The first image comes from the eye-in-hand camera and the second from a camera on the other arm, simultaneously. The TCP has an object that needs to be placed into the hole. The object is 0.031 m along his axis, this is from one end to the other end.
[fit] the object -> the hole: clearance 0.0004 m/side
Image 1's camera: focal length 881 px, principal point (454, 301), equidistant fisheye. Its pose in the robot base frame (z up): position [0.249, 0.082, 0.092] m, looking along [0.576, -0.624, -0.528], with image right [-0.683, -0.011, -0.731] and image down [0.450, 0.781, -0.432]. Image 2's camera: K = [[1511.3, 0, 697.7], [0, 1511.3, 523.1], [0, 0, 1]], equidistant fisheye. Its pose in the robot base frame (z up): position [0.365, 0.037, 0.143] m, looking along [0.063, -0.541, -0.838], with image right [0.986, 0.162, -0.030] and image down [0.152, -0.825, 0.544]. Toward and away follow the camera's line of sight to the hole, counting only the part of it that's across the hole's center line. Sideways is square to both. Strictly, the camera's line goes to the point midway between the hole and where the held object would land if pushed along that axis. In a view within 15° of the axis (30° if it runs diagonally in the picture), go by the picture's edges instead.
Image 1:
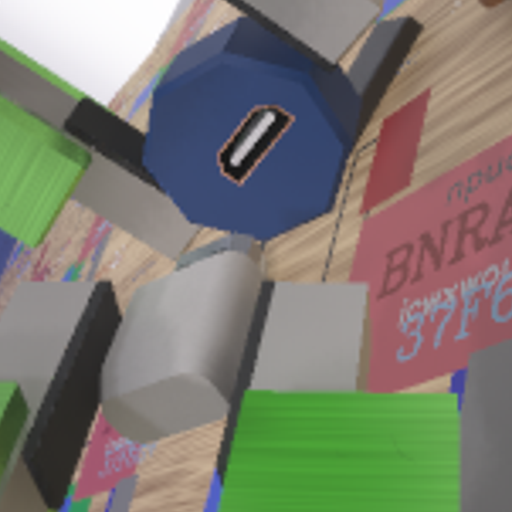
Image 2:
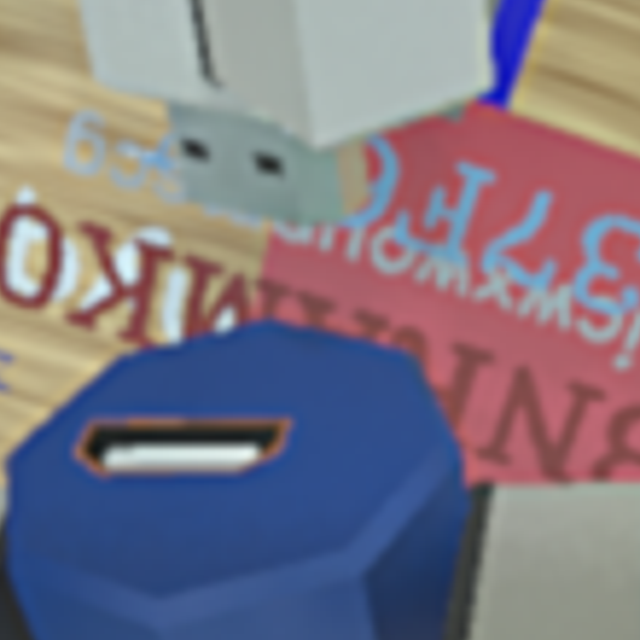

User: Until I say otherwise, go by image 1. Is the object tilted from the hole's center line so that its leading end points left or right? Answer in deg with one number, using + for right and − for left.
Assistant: 0
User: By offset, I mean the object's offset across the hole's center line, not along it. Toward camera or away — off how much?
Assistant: 9.2 mm away from the camera.
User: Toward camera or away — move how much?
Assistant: 9.2 mm toward the camera.
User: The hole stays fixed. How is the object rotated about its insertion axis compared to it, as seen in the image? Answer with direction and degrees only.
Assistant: clockwise 25 degrees
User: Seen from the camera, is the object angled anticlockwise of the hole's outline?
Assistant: No
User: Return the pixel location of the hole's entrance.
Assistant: (251, 142)
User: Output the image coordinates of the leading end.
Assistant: (215, 254)
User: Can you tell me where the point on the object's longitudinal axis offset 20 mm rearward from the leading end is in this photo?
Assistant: (182, 349)
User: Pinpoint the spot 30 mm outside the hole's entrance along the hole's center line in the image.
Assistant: (207, 259)
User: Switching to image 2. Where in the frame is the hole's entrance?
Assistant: (177, 445)
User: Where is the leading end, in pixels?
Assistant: (263, 200)
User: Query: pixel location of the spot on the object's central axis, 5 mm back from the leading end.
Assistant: (252, 131)
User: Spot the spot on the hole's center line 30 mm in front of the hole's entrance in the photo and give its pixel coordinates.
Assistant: (86, 50)
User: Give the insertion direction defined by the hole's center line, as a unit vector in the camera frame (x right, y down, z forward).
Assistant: [0.00, 0.76, 0.65]
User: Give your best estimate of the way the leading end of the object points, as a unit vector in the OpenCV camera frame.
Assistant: [0.00, 0.76, 0.65]
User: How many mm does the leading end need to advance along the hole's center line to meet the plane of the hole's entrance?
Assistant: 17.4 mm
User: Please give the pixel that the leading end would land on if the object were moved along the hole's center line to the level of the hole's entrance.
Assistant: (303, 416)
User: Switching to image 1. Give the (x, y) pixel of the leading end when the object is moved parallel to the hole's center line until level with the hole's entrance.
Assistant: (238, 189)
